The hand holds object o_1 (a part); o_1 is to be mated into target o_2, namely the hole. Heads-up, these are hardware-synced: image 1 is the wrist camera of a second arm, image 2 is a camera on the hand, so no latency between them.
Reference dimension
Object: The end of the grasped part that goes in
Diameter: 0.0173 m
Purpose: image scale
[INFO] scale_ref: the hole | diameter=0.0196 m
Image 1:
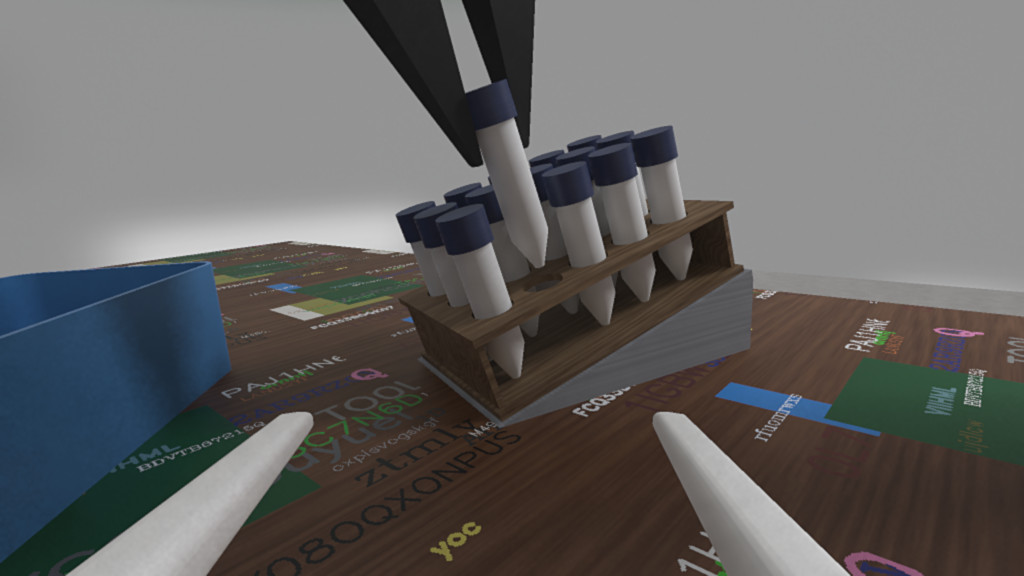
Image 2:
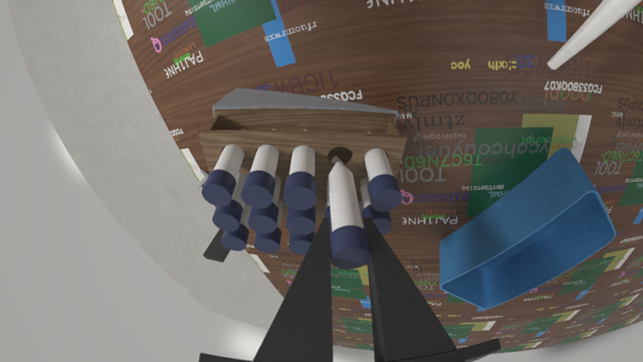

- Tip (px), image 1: (539, 265)
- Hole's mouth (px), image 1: (542, 282)
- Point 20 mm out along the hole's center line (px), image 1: (530, 242)
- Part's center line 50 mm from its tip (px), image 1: (505, 160)
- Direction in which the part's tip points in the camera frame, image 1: [0.31, 0.88, 0.37]
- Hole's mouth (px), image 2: (340, 157)
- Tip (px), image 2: (338, 164)
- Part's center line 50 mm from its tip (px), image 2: (345, 215)
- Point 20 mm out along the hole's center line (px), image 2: (341, 174)
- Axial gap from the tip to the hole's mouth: 7.8 mm
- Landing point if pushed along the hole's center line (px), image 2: (338, 157)
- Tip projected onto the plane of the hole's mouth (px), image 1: (544, 281)
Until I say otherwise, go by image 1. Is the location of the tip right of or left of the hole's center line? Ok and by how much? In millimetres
Right, 1.1 mm
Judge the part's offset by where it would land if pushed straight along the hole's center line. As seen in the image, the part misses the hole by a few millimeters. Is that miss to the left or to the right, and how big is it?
To the right, 1.1 mm
